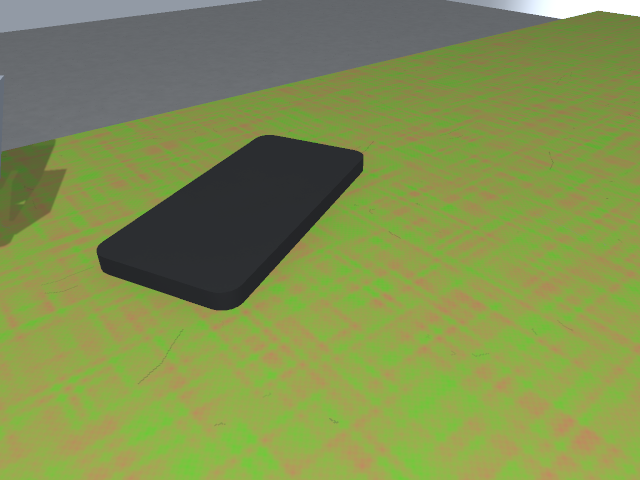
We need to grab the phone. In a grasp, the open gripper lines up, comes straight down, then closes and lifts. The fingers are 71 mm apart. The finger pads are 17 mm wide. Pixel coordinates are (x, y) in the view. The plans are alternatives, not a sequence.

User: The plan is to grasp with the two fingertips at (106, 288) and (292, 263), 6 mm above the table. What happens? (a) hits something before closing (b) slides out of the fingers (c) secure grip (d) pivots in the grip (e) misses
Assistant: b

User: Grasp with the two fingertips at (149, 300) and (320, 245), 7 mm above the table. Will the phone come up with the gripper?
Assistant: No.
